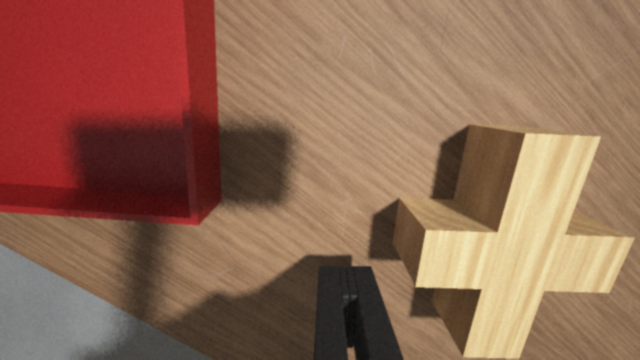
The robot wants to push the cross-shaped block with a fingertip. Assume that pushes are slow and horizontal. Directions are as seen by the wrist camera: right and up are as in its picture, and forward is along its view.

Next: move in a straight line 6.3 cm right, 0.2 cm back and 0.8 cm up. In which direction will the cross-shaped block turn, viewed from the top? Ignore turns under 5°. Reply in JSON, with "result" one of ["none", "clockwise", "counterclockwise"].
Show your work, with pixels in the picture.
The push goes from [344, 291] to [512, 271].
In the picture, it goes mostly right.
The center of mass is at [494, 240].
The push's line passes below the center of mass.
Pushing right, below the center of mass, turns it counterclockwise.
Answer: {"result": "counterclockwise"}
